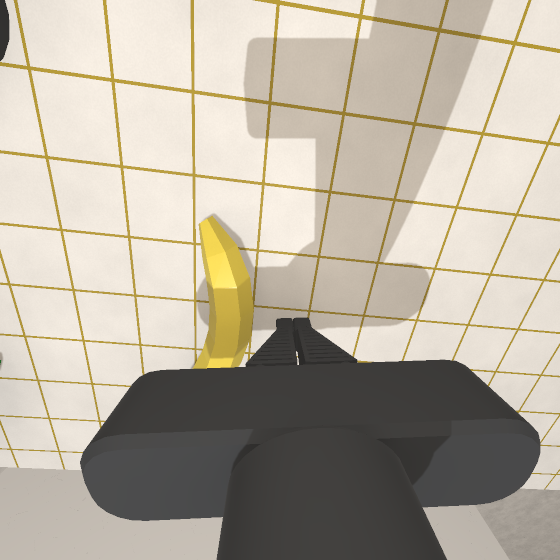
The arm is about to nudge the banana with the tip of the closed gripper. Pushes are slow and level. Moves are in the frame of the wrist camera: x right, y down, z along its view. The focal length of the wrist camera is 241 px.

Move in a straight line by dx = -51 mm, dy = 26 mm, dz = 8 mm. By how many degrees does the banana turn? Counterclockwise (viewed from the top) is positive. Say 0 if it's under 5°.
-24
